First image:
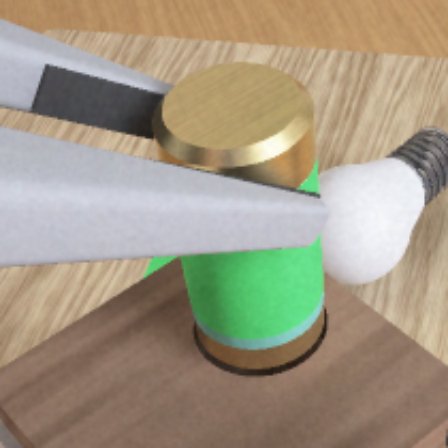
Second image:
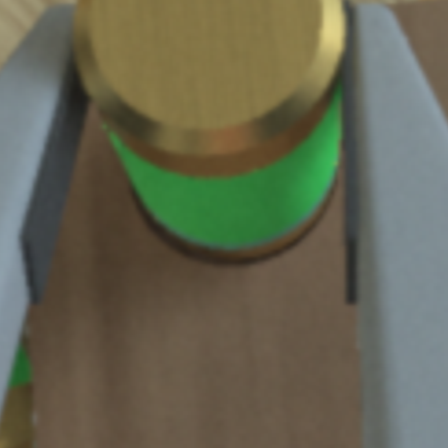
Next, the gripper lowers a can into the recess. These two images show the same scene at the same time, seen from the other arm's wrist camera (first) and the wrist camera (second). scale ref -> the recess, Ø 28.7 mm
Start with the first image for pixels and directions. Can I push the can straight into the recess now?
Yes. It's lined up and straight, so push it straight in.
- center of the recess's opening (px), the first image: (260, 323)
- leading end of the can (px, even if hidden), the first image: (260, 325)
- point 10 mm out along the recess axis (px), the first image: (255, 290)
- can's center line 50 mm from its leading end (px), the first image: (234, 125)
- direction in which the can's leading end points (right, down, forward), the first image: [0.09, 0.58, 0.81]
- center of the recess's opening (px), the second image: (233, 161)
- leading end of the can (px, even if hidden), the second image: (237, 162)
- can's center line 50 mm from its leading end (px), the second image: (209, 32)
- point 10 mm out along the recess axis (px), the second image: (228, 141)
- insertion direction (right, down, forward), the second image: [0.00, 0.35, 0.94]
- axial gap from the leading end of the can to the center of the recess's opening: 0 mm
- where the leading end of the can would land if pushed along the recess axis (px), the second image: (237, 162)
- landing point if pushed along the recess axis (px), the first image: (261, 325)
